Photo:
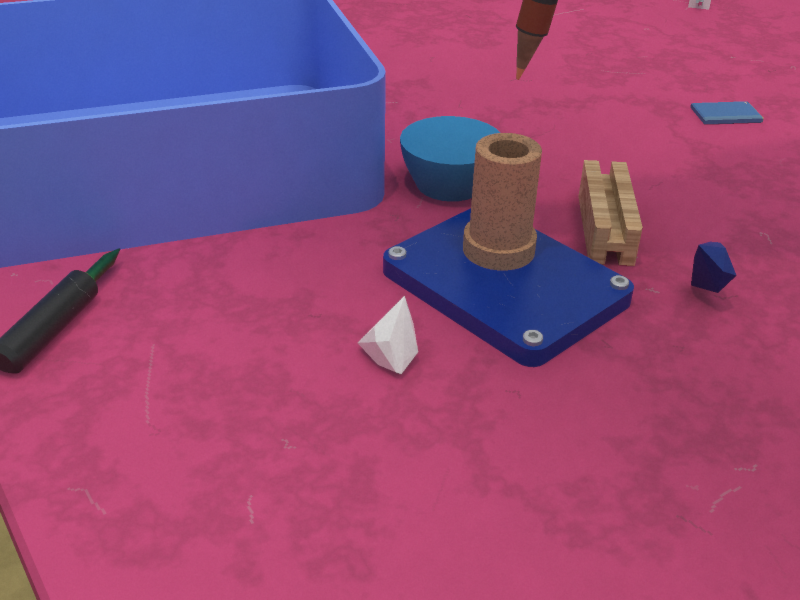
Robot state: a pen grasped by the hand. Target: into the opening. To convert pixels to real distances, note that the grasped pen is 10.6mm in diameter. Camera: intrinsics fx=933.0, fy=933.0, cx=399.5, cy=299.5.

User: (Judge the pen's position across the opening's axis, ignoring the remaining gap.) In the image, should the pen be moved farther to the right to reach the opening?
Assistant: No
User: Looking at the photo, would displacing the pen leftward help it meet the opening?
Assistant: Yes
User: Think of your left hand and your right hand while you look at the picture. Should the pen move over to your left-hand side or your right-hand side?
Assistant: It should move over to the left-hand side.
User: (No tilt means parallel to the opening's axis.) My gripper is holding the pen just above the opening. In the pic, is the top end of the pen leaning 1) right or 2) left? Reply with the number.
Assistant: 1
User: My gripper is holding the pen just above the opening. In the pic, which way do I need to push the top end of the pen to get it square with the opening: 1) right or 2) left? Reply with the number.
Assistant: 2
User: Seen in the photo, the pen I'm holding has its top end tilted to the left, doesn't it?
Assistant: No
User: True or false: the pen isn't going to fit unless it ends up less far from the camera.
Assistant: False
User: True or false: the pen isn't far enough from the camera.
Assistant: True
